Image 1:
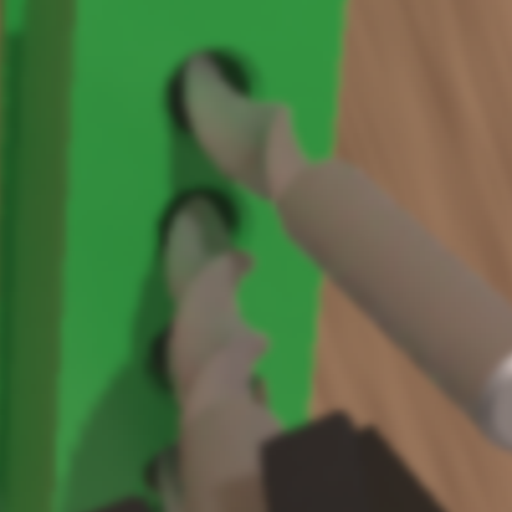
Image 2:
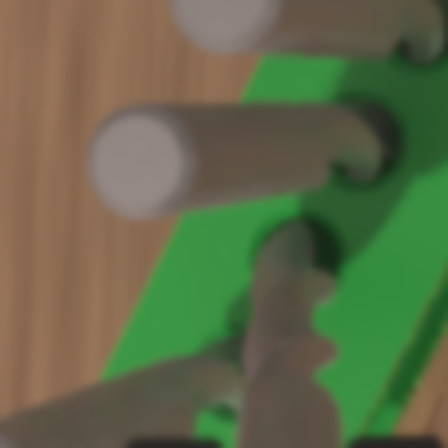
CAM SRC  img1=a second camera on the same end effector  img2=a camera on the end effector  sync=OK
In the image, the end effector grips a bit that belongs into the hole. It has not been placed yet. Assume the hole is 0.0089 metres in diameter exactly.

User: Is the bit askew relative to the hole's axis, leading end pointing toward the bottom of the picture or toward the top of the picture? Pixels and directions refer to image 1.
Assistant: down
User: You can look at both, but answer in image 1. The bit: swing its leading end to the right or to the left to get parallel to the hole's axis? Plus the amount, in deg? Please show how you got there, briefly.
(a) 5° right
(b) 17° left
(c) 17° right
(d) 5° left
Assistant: Leading end at (207, 235)
50 mm back along its center line: (232, 433)
If it were straight, that would be at (409, 455)
The difference has a component of 170.0 px to the left
At about 11.36 px/mm, that's 170.0 / 11.36 = 15.0 mm
Its tail end leans asin(15.0 / 50) = 17° that way, so its leading end points to the right
So: b
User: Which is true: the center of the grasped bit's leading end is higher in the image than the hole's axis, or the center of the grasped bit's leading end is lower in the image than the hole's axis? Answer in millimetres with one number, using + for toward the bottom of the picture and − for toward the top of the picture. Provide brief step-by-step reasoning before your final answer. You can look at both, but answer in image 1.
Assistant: Leading end at (207, 235), hole at (202, 232)
Gap along the axis ≈ 1.0 mm
Pushed straight in, it lands at (203, 231)
Its miss has a component of 0.3 px toward the top of the picture
Scale that way ≈ 9.25 px/mm
Offset = 0.3 / 9.25 = 0.0 mm
So: 0.0
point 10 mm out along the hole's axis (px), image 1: (237, 269)
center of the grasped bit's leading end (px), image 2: (294, 259)
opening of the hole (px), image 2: (298, 258)
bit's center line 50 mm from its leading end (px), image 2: (289, 412)
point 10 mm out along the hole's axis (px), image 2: (272, 265)
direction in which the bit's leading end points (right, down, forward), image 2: [-0.02, -0.22, 0.97]
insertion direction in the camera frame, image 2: [0.23, -0.04, 0.97]
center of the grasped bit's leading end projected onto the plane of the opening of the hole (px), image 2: (297, 258)
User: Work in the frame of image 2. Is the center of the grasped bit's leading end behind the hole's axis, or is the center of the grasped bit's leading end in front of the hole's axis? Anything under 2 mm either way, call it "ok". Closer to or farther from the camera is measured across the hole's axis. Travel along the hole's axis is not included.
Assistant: ok
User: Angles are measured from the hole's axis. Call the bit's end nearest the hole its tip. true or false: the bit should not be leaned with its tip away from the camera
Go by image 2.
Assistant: true
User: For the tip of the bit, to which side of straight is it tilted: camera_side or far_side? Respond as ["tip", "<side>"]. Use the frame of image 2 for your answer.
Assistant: ["tip", "far_side"]
